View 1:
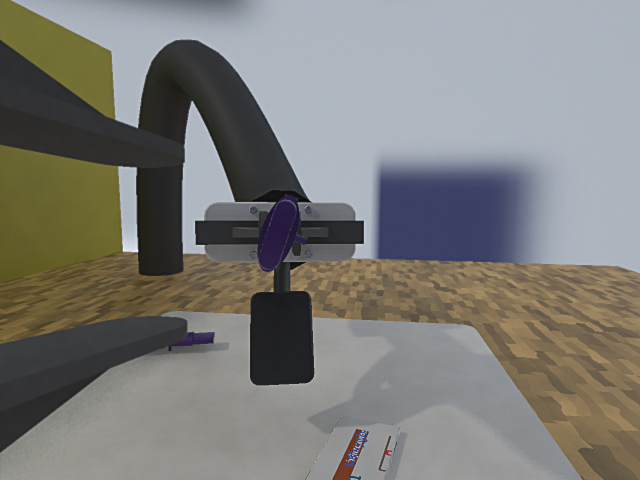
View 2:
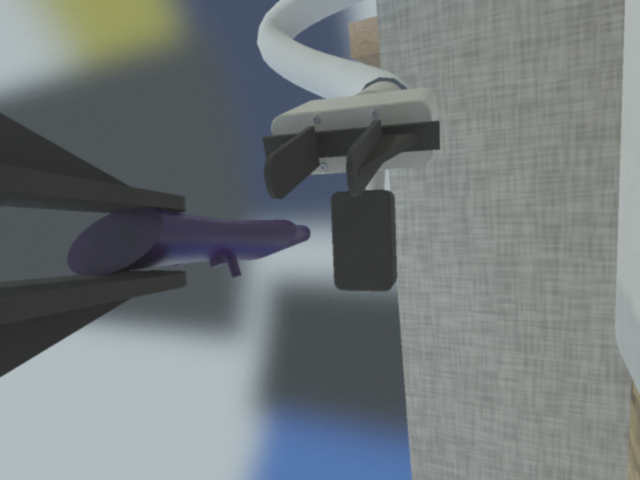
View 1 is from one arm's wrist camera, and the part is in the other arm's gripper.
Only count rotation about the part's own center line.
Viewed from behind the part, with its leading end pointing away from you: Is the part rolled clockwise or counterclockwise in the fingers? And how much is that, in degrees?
counterclockwise, 19°
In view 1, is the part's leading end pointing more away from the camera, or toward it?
toward
